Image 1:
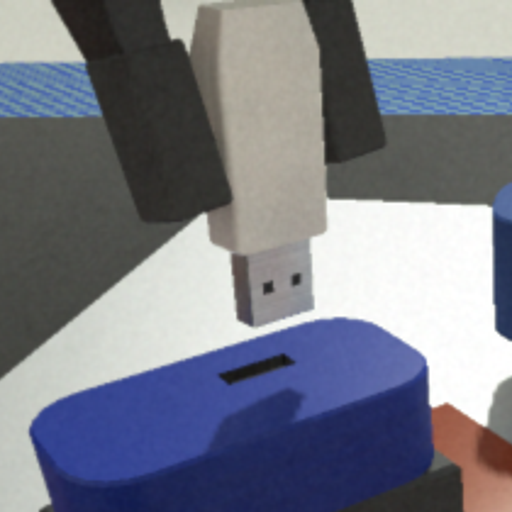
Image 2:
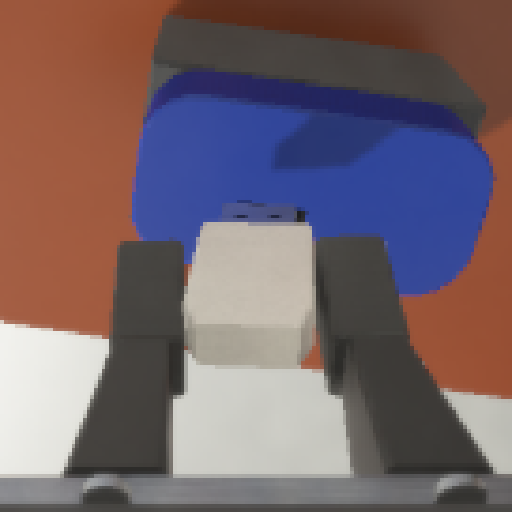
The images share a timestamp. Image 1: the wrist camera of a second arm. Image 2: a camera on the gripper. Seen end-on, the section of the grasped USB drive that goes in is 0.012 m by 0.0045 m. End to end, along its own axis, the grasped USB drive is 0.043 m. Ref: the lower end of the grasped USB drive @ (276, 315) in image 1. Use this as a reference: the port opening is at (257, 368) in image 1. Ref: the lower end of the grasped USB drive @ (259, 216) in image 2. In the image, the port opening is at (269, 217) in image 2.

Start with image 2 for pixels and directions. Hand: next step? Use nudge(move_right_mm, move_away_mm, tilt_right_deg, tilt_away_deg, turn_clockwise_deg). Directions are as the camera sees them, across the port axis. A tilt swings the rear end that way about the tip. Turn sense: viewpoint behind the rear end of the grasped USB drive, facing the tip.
nudge(1.8, 4.6, 4, 1, 10)
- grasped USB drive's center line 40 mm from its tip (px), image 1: (253, 31)
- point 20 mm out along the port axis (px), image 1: (237, 248)
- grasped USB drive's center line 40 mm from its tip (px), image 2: (247, 333)
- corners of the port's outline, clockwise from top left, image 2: (238, 200), (306, 210), (301, 234), (233, 224)
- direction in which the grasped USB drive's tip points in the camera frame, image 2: [0.16, -0.45, 0.88]
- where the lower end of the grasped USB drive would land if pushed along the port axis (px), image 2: (257, 195)
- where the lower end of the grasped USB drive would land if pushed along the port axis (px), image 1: (284, 372)

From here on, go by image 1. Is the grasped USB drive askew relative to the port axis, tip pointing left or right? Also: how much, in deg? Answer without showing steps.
left, 3.8°

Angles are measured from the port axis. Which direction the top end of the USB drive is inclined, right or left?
It is inclined to the right.
